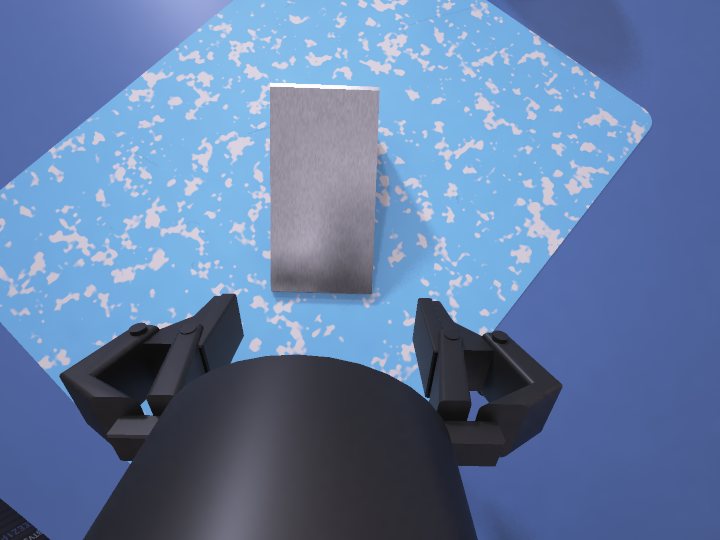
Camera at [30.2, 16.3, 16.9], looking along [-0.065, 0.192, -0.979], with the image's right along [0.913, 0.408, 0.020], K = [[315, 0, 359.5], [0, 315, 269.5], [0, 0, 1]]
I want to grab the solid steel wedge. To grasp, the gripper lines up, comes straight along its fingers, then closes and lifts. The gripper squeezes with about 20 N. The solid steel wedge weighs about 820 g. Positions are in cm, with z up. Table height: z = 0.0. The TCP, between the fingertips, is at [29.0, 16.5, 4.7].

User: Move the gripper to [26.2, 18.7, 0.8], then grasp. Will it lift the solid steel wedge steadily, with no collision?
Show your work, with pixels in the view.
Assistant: Open fingertips: [239, 258] and [367, 261]
Their height above the table: 0.8 cm
Way in: a finger hits the solid steel wedge at [372, 280].
Answer: No
